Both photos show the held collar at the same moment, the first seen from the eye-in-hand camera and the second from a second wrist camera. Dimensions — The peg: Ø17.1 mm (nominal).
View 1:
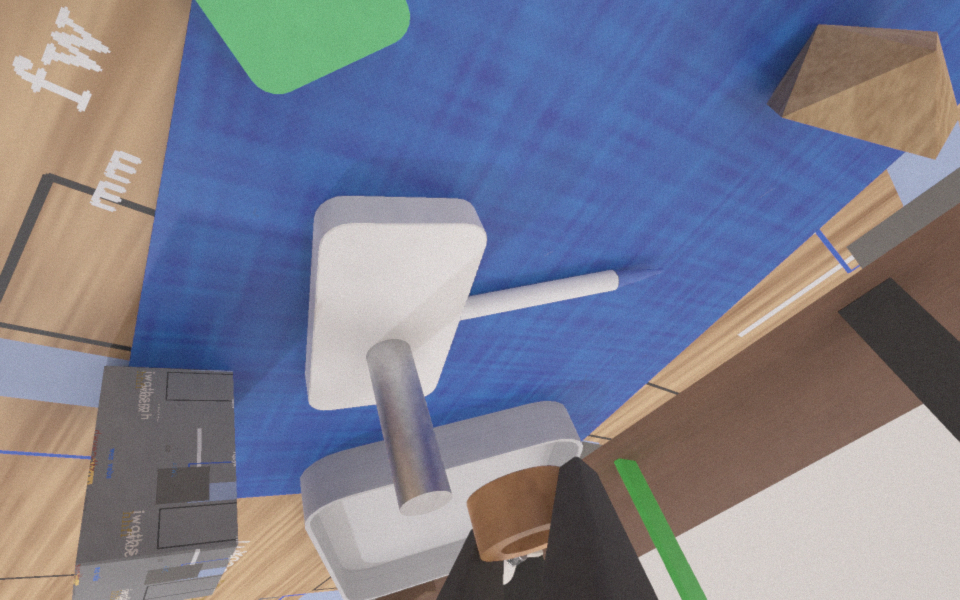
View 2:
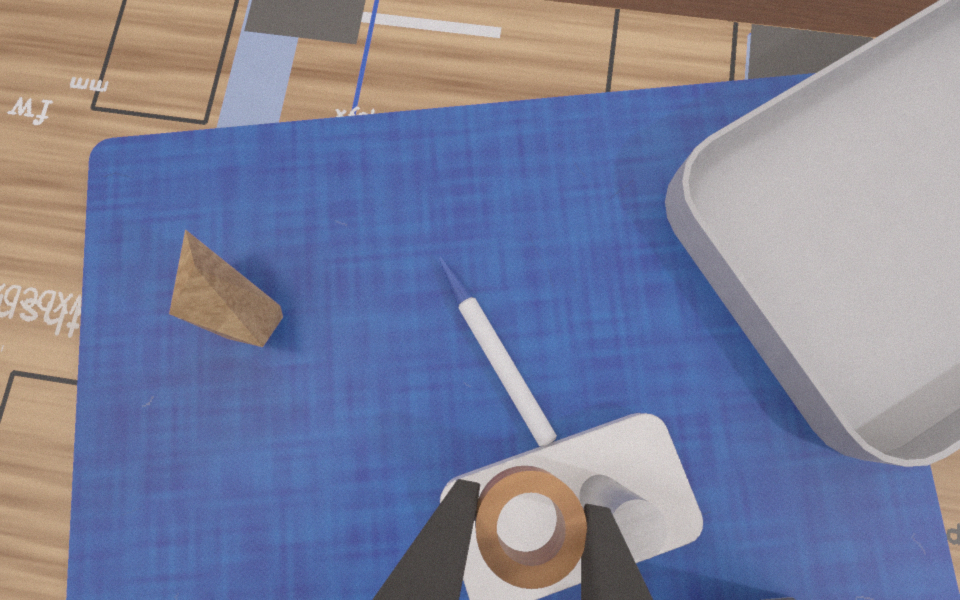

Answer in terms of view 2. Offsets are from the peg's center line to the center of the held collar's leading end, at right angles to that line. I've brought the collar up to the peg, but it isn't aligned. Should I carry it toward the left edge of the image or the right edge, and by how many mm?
The right edge, 34.5 mm
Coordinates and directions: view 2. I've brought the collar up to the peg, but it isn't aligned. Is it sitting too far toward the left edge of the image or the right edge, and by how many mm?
The left edge, 34.5 mm
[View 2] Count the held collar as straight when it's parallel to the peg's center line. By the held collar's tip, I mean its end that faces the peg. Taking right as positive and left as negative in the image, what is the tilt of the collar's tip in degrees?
-3.2°
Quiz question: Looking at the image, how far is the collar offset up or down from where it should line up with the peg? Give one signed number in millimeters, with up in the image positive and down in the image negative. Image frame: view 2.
+5.5 mm
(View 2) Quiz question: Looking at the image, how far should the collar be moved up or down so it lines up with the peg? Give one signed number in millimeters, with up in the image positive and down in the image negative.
-5.5 mm
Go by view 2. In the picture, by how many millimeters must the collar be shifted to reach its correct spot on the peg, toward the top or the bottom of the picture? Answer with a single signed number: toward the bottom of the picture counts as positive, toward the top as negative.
+5.5 mm
